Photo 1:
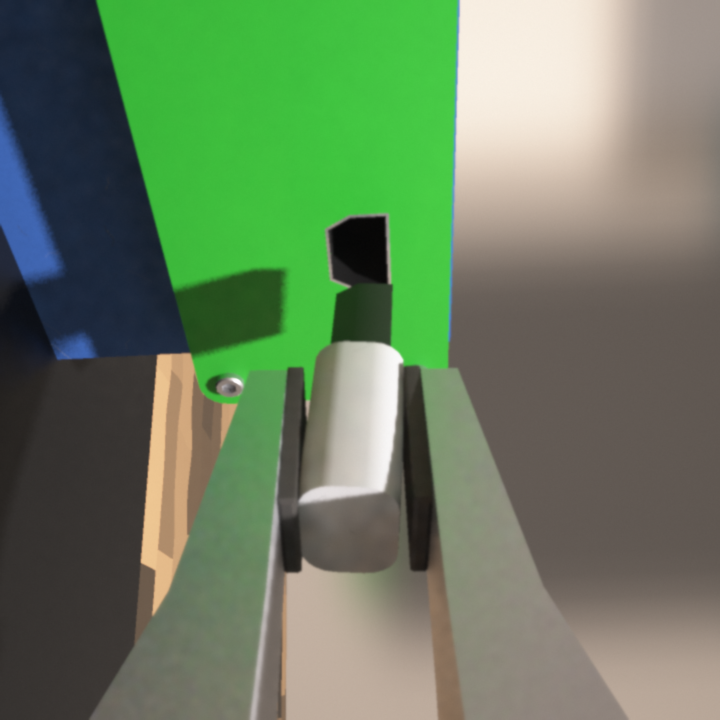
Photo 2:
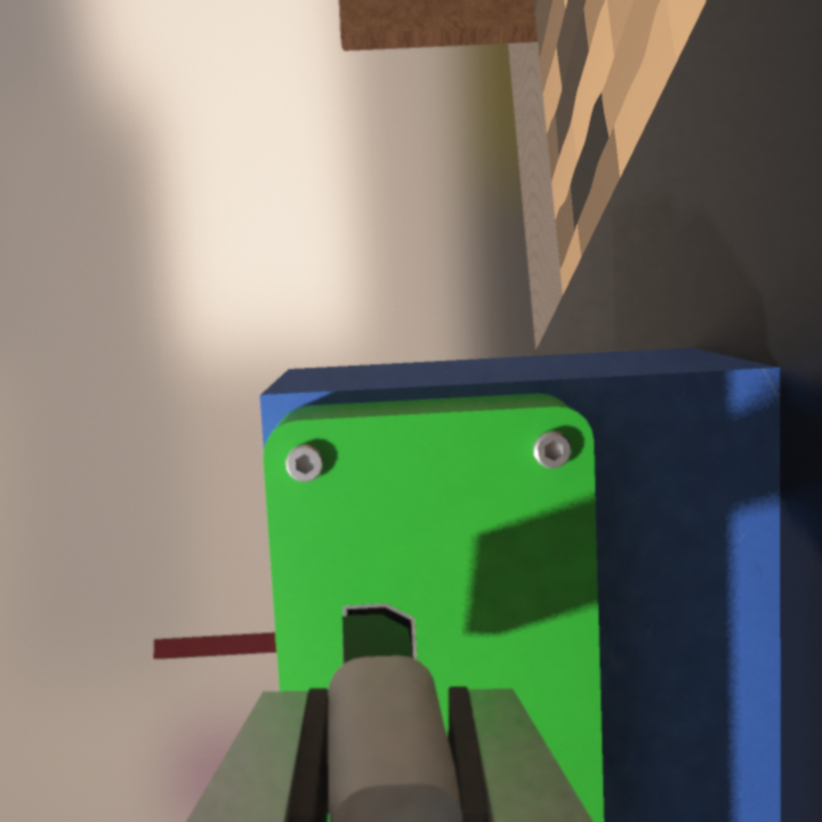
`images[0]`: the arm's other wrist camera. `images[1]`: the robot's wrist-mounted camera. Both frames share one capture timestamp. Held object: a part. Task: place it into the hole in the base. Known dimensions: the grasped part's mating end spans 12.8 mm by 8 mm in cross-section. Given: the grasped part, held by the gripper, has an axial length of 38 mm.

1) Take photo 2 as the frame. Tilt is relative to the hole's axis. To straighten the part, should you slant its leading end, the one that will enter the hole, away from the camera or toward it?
away
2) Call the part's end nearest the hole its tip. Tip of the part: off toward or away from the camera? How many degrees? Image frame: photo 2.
Toward, 4°
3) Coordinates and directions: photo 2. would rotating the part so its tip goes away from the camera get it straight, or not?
yes
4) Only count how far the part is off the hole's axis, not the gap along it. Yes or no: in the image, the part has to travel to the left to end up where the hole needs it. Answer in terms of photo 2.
No
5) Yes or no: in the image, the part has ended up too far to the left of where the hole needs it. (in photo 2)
Yes
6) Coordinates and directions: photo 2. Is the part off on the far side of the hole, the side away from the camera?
No
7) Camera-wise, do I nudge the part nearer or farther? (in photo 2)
farther
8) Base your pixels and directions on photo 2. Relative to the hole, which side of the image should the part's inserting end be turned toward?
Right
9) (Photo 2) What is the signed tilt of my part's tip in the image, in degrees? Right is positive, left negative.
-4°
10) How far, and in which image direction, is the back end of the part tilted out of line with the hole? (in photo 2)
4° to the right
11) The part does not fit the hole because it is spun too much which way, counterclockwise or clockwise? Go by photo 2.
clockwise
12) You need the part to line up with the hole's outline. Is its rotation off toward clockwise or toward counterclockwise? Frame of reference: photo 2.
It's off toward clockwise.
